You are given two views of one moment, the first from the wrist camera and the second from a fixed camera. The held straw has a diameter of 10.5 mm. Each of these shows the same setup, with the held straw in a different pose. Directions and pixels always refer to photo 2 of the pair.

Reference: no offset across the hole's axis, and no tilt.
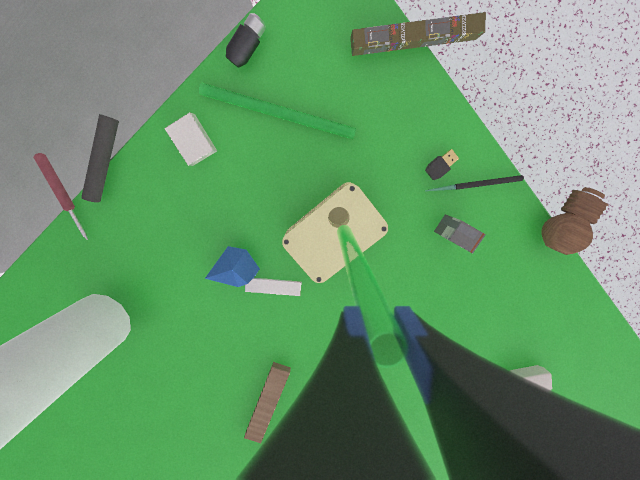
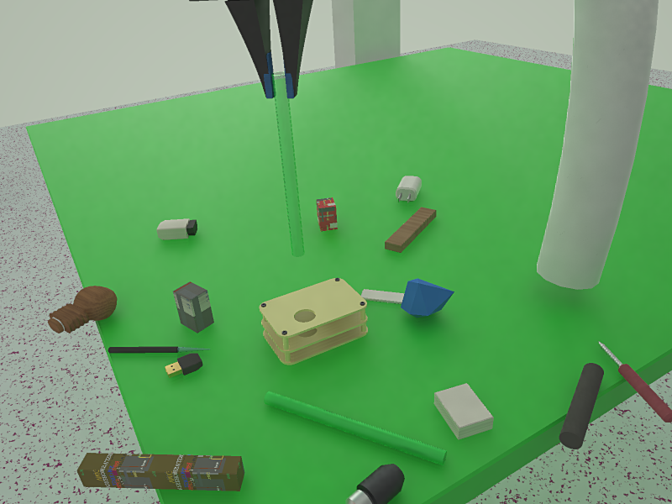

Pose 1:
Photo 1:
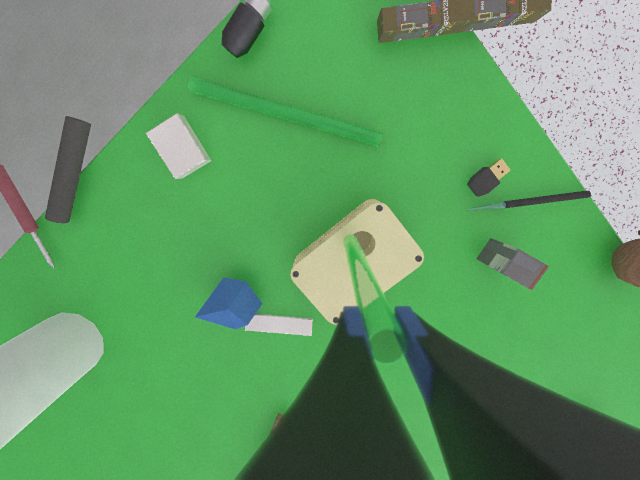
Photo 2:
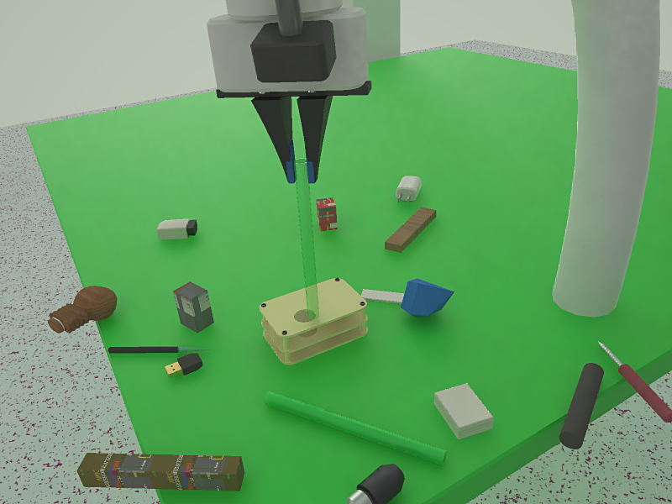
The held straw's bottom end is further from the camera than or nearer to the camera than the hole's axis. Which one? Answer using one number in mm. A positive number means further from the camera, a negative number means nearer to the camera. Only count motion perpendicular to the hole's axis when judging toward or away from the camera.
-4.8
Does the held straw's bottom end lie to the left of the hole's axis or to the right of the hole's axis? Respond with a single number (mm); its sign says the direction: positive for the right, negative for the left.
7.7
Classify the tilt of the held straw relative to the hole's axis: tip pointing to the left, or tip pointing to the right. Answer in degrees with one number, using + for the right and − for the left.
-1
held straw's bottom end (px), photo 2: [313, 315]
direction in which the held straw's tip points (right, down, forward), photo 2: [0.04, 0.84, 0.54]

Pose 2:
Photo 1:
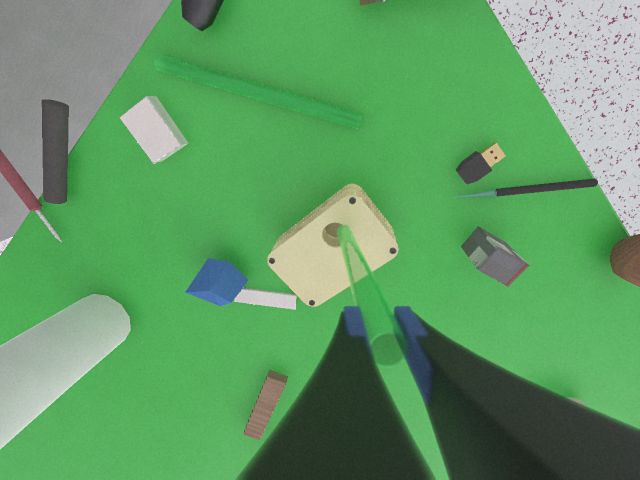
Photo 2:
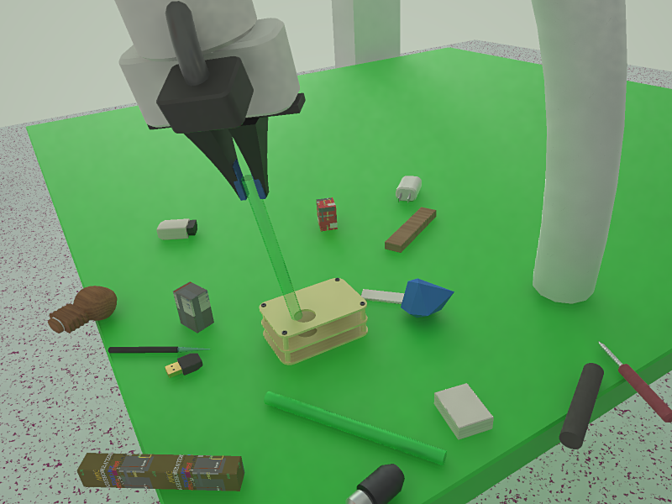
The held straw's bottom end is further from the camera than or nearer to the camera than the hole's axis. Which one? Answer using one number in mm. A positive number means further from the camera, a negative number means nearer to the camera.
-1.2
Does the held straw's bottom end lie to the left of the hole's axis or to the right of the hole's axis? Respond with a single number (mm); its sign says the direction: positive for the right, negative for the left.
-7.0
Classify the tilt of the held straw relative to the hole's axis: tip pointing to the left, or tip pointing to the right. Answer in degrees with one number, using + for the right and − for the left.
9
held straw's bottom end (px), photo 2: [296, 316]
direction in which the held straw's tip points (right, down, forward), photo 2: [0.20, 0.76, 0.63]

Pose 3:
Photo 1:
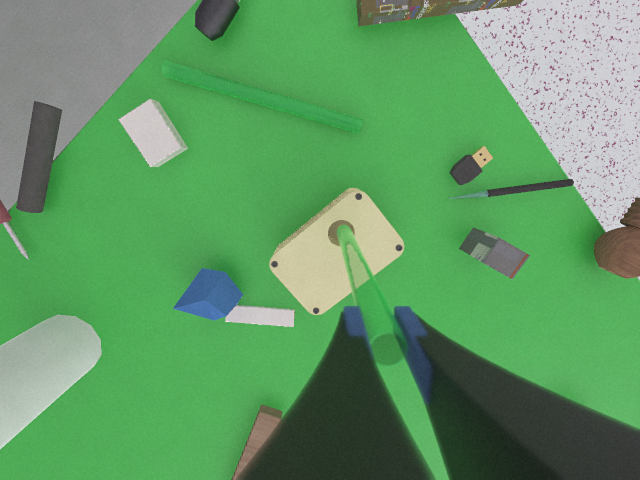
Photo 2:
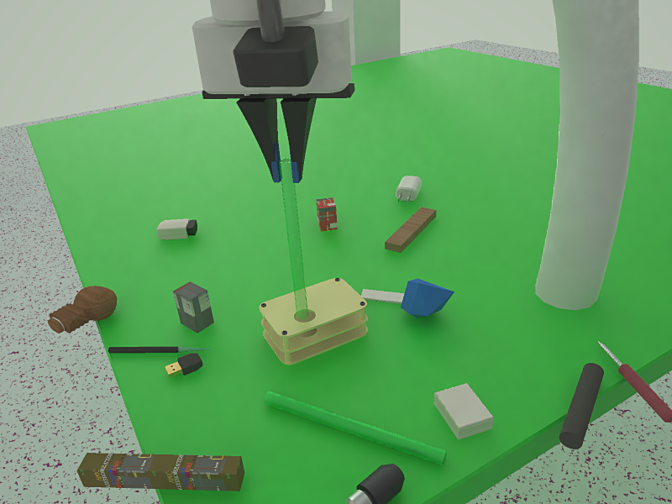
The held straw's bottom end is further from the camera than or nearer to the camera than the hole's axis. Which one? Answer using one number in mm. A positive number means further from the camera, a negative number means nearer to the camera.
-0.7
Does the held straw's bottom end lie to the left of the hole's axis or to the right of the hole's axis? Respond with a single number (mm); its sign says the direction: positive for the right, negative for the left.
-2.0
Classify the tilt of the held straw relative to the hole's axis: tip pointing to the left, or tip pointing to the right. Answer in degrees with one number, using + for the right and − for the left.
0
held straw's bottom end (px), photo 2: [302, 316]
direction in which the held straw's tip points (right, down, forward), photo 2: [0.06, 0.86, 0.50]

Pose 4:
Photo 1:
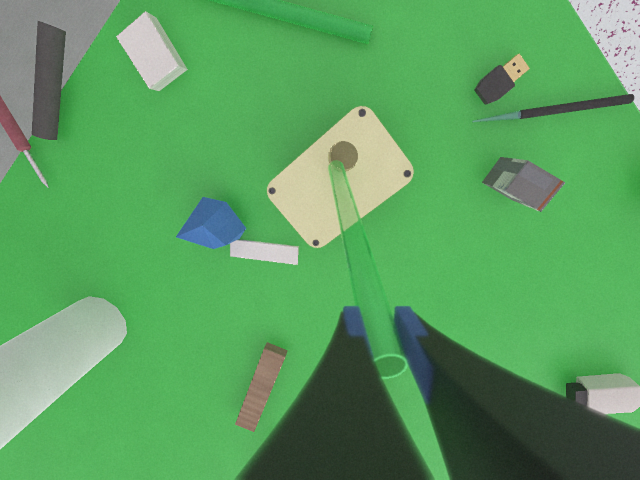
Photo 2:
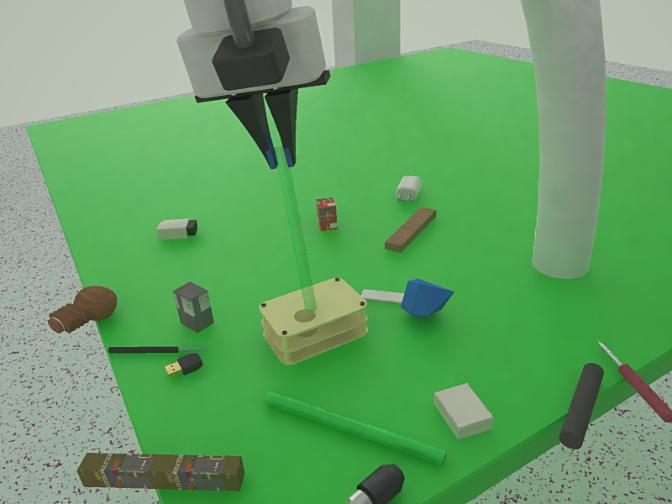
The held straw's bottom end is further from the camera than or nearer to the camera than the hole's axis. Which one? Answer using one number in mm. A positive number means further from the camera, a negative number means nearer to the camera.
5.5
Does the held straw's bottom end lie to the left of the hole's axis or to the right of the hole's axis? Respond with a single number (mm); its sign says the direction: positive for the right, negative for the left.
6.3
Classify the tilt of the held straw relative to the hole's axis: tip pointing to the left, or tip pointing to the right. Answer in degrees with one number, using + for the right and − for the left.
5
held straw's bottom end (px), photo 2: [311, 309]
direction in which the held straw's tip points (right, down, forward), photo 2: [0.17, 0.96, 0.22]

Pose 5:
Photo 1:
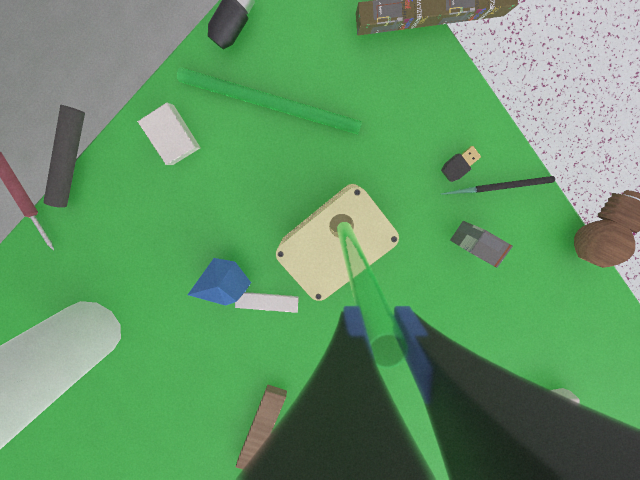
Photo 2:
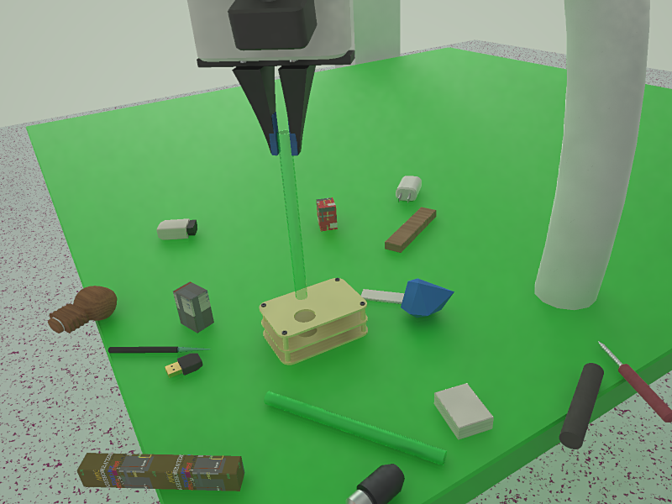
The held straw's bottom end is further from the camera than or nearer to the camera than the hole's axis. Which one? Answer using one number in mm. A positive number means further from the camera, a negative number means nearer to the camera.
-2.5
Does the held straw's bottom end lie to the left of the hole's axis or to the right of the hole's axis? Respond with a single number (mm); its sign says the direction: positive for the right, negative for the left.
-1.1
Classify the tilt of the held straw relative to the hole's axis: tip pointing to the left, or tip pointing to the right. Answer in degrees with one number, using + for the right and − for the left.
0
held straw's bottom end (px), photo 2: [301, 296]
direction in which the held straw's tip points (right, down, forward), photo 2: [0.06, 0.86, 0.50]
